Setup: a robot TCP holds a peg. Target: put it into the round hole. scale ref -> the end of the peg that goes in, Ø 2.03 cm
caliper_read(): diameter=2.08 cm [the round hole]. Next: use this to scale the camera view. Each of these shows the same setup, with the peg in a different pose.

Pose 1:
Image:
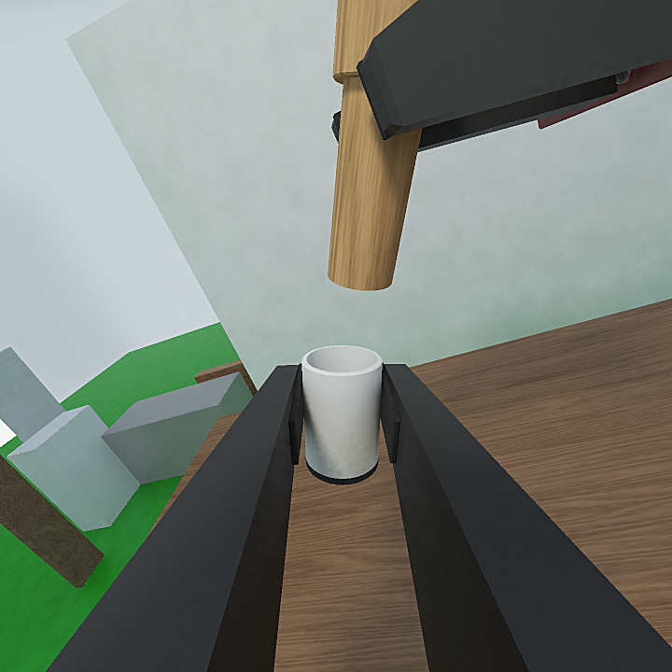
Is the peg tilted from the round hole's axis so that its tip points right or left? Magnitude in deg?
Left, 6°

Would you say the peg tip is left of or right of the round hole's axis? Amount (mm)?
Right, 5.3 mm

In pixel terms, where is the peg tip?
[359, 277]

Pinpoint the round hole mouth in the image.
[341, 358]

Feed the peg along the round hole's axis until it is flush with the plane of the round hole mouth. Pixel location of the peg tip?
[358, 343]

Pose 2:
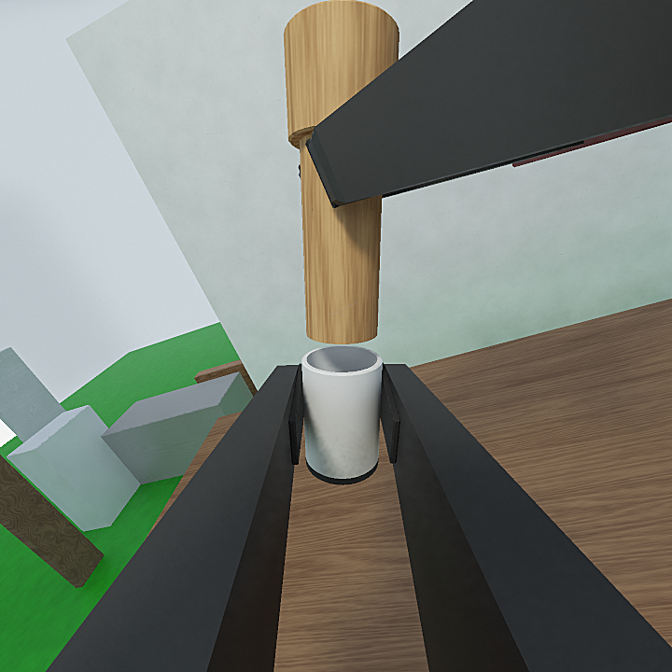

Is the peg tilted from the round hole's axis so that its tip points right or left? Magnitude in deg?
0°

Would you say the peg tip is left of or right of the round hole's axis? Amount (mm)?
0.0 mm

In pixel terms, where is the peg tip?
[341, 332]

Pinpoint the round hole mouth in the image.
[341, 358]

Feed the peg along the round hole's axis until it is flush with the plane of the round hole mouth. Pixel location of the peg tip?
[341, 358]

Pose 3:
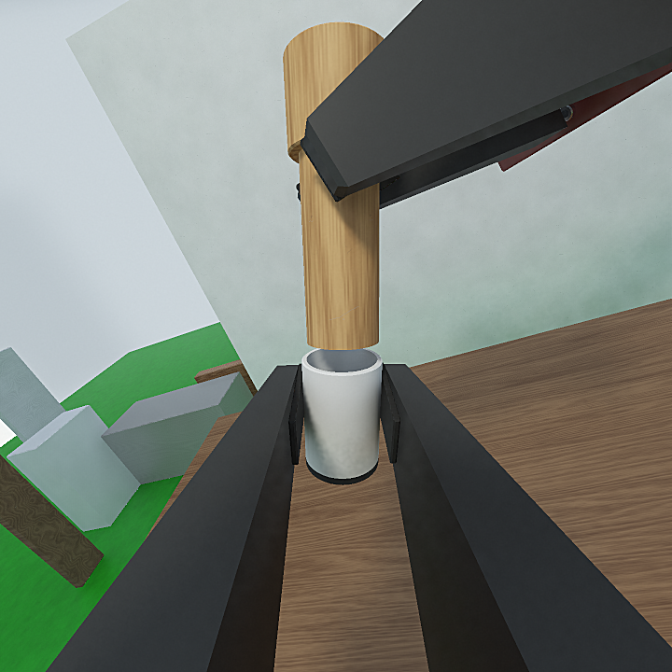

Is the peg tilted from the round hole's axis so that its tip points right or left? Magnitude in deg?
Right, 1°

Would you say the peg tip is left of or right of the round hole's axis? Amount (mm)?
Right, 0.3 mm

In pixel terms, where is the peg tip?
[342, 341]

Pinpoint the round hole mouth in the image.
[341, 358]

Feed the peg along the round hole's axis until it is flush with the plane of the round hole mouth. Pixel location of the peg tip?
[342, 360]

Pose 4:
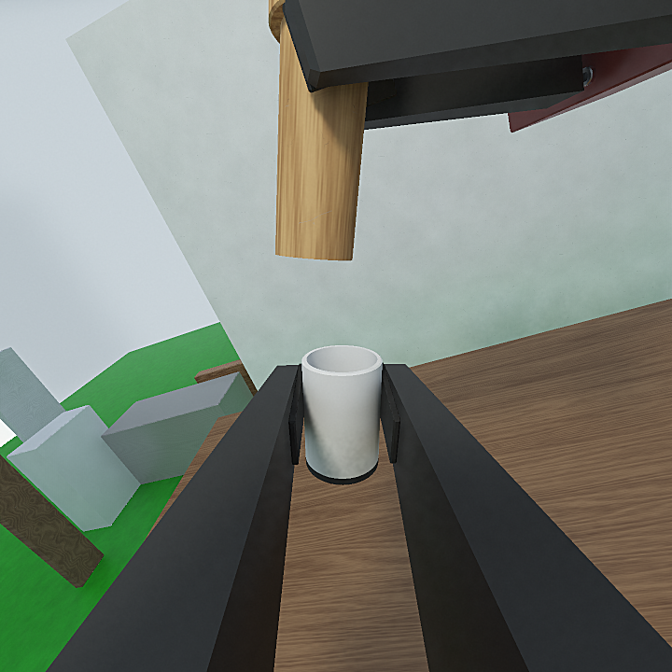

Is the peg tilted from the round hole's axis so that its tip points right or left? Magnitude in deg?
Left, 5°

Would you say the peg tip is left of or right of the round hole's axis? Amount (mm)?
Left, 7.3 mm

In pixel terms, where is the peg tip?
[314, 257]

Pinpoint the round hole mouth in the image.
[341, 358]

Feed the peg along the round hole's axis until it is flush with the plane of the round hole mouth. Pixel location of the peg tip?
[316, 359]

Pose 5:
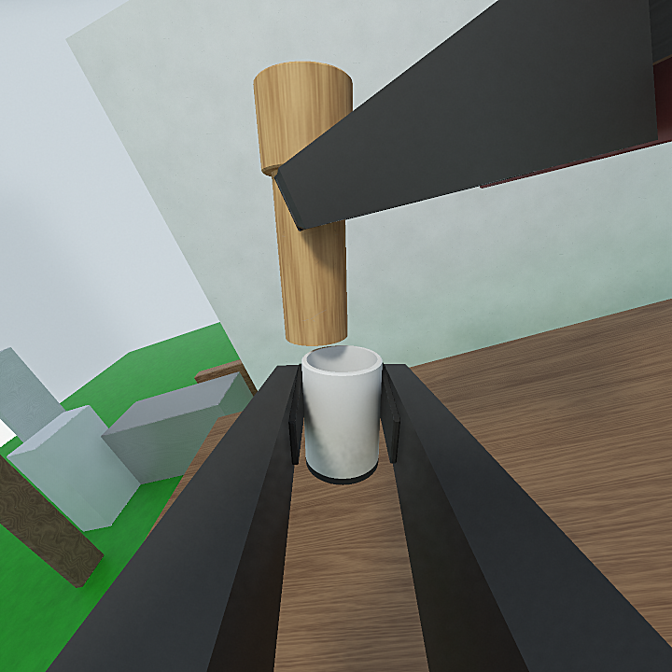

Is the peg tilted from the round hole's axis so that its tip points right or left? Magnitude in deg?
Right, 1°

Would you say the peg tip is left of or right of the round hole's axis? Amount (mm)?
Left, 7.6 mm

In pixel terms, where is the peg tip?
[316, 335]

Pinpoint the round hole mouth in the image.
[341, 358]

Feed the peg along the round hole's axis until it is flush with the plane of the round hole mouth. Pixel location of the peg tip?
[317, 344]

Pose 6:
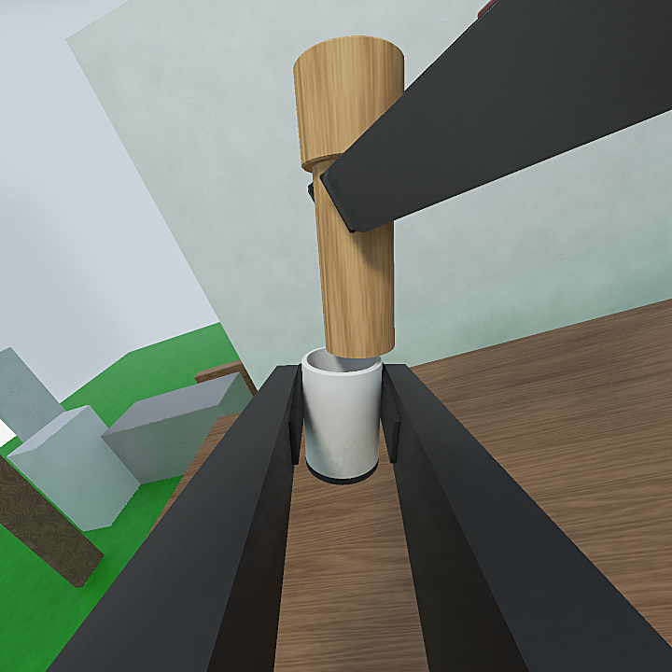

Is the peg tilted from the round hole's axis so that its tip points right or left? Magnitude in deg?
Right, 3°

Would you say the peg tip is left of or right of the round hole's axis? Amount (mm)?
Right, 5.3 mm

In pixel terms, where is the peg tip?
[359, 345]

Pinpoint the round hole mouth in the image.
[341, 358]

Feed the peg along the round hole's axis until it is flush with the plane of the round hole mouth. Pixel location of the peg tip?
[359, 355]

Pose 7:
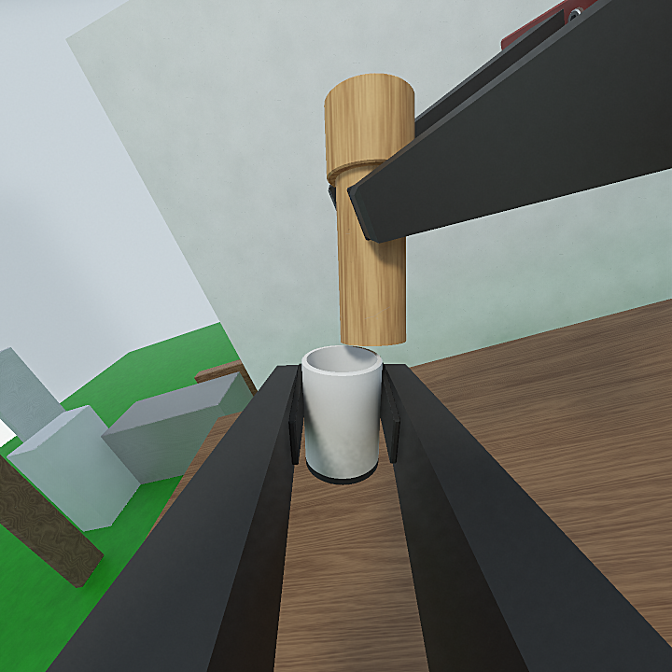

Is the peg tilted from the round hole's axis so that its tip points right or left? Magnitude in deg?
Right, 2°

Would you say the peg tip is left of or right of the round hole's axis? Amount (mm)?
Right, 9.4 mm

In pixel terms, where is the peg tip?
[373, 340]

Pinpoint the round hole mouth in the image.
[341, 358]

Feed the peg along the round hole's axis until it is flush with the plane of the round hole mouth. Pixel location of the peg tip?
[372, 349]

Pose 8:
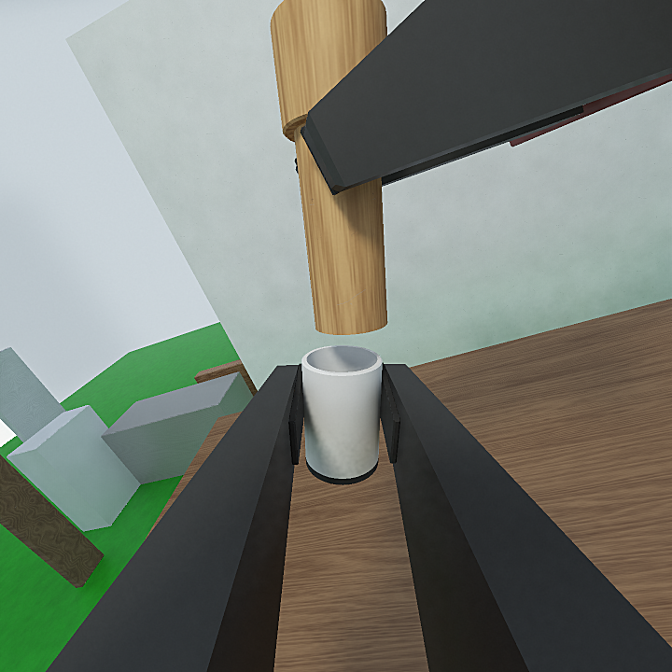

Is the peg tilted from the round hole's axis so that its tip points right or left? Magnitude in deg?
Right, 5°

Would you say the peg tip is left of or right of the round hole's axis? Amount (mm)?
Right, 2.7 mm

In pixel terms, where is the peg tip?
[351, 324]

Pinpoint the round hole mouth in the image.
[341, 358]

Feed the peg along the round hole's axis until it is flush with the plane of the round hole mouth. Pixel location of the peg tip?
[350, 358]
